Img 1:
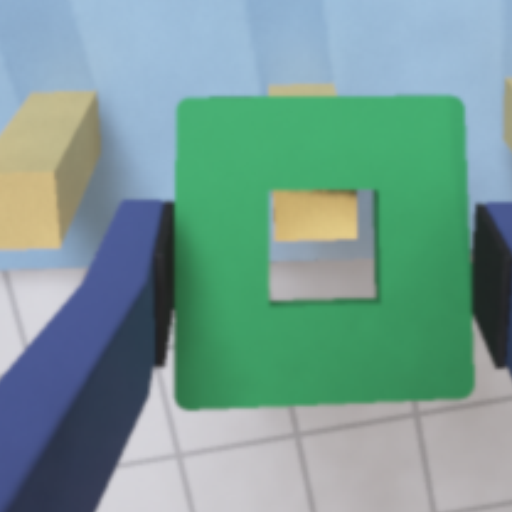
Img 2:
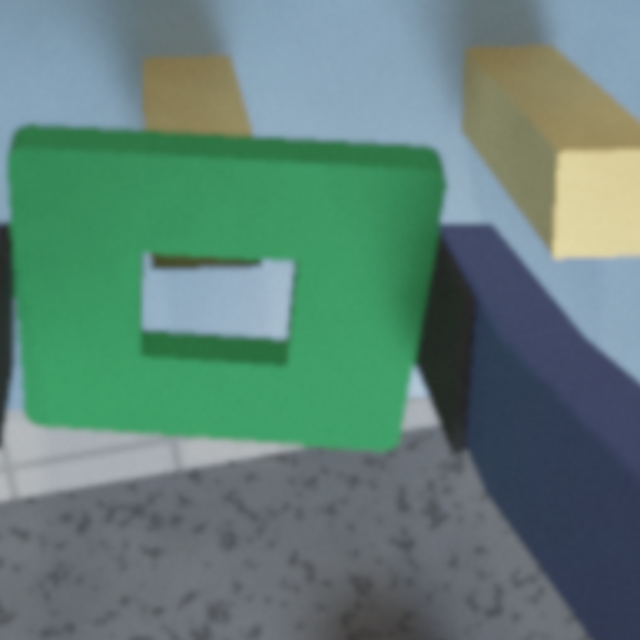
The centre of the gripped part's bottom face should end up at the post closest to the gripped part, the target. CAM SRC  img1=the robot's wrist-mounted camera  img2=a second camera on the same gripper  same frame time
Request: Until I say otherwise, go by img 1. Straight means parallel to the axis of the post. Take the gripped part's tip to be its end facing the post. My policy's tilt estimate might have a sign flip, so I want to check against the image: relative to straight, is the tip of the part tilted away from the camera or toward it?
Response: The tip is tilted away from the camera.
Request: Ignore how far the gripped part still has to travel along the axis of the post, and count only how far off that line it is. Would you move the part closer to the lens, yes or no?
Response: No
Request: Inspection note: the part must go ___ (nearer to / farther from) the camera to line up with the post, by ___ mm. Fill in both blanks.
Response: Farther from, 0.9 mm
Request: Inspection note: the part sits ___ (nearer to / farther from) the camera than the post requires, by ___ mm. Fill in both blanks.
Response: Nearer to, 0.9 mm
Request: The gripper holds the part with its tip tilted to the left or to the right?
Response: The tip is tilted to the left.
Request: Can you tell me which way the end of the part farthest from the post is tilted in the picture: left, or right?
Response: Right
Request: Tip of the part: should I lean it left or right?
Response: Right.
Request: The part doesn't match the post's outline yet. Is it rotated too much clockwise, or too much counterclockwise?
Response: It's rotated too much clockwise.
